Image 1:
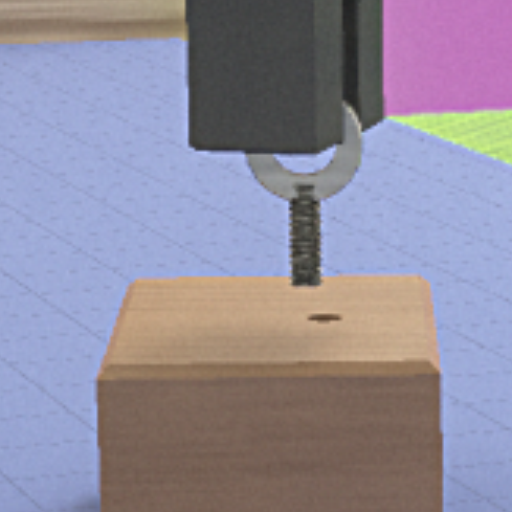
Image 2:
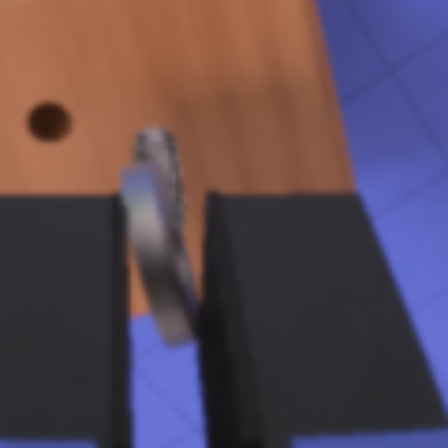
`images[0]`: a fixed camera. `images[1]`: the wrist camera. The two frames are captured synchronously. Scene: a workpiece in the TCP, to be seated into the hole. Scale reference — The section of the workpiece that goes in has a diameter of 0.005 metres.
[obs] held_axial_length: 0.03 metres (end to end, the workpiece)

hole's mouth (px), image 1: [324, 317]
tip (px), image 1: [306, 284]
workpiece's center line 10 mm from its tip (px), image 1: [305, 218]
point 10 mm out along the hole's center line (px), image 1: [323, 253]
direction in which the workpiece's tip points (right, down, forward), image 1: [-0.03, 0.98, 0.22]
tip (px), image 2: [154, 145]
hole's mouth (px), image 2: [49, 123]
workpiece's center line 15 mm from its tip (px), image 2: [160, 218]
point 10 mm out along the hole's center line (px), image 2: [44, 165]
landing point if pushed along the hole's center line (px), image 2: [152, 115]
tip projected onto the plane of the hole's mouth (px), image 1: [307, 333]

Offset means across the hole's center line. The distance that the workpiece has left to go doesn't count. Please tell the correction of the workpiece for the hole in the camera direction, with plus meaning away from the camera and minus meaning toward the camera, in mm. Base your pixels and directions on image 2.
+1.4 mm

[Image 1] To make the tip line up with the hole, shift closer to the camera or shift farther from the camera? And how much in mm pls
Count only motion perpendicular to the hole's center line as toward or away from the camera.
11.7 mm farther
